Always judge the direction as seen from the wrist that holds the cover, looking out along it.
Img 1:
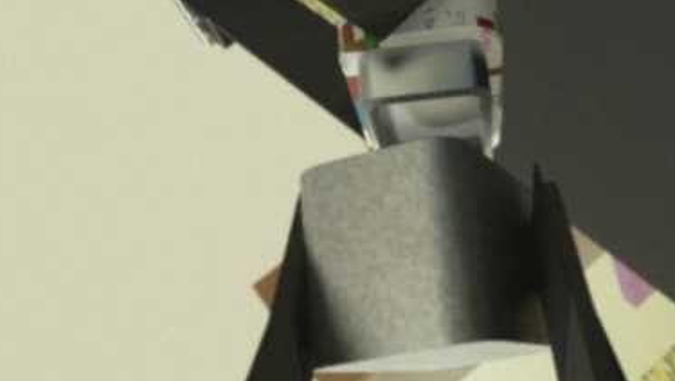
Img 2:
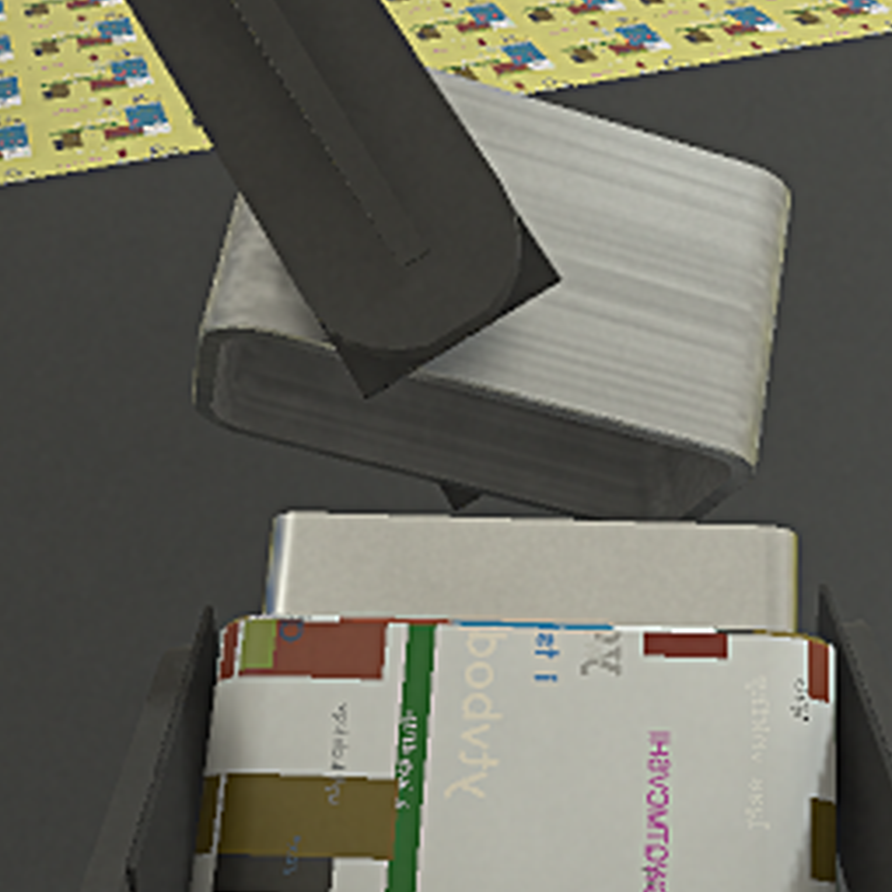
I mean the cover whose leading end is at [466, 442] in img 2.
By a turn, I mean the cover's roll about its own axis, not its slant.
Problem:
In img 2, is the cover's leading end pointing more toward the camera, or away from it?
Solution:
Toward

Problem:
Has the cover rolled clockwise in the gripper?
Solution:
No

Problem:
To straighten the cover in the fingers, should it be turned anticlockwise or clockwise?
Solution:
Clockwise
